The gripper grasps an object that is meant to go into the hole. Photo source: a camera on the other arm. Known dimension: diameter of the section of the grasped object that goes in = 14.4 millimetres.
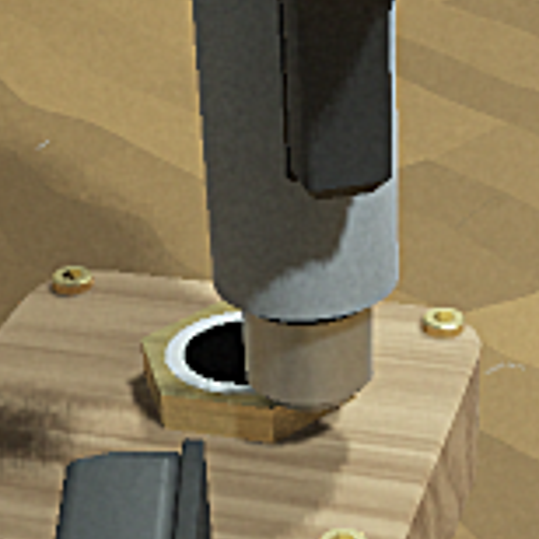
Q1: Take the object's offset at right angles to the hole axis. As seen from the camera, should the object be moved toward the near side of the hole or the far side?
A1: far
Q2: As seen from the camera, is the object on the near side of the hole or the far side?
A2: near
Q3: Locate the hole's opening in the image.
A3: [246, 351]
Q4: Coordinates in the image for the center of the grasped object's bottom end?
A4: [310, 389]
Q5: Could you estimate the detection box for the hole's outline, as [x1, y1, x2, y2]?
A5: [183, 320, 309, 384]
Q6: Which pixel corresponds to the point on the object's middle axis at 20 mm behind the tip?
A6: [303, 226]
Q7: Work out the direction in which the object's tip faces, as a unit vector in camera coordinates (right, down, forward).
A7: [0.03, 0.84, 0.55]
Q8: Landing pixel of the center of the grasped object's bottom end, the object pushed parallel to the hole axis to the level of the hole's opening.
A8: [311, 398]
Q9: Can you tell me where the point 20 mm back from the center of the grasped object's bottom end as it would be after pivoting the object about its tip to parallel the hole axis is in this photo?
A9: [304, 229]
